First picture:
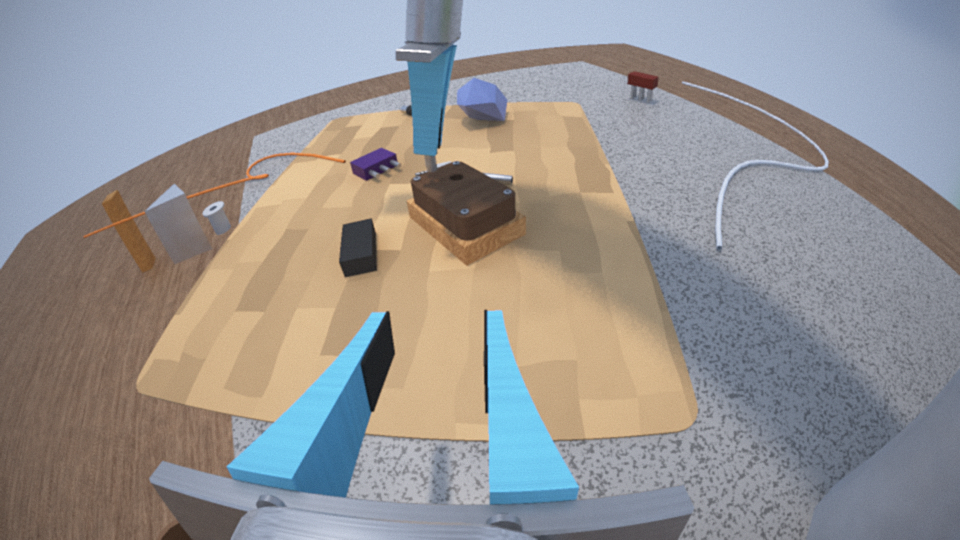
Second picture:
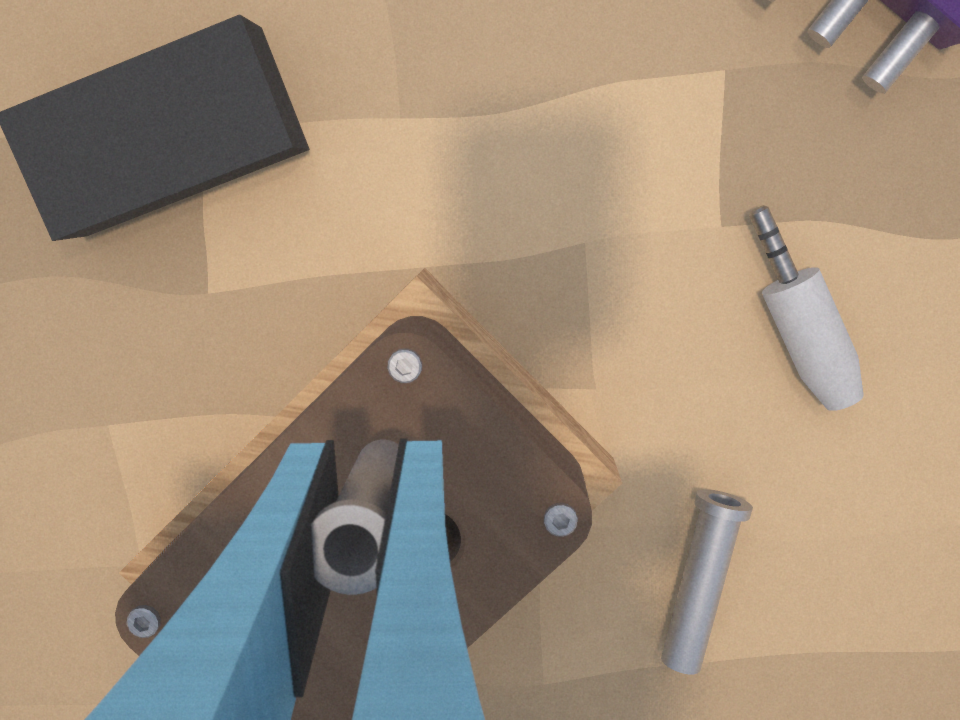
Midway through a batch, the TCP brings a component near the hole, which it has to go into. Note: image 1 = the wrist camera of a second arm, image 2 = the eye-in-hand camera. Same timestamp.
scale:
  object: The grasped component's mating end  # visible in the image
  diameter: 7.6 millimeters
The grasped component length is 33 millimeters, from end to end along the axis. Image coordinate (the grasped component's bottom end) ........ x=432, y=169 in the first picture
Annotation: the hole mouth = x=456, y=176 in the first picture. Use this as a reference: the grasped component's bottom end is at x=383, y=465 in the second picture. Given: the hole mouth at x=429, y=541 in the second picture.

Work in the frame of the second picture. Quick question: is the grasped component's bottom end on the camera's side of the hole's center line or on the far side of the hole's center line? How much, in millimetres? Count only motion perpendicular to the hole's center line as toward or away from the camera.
Camera's side, 12.6 mm
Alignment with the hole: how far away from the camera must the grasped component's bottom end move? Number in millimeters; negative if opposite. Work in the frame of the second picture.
12.6
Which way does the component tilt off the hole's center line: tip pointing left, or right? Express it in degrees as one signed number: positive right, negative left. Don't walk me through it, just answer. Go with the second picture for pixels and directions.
-1
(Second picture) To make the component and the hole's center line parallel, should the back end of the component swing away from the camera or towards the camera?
Away
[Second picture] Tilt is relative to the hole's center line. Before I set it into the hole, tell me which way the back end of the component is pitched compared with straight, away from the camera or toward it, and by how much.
Toward the camera by 2°
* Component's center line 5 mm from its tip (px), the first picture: x=431, y=163
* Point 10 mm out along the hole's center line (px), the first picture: x=454, y=164
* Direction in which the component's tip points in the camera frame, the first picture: [0.09, 0.75, 0.65]
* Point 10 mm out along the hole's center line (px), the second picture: x=423, y=567
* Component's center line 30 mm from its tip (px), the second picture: x=354, y=539
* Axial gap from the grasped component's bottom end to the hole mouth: 9.1 mm
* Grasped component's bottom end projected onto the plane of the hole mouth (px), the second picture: x=391, y=447
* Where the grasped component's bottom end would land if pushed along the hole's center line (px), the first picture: x=433, y=181
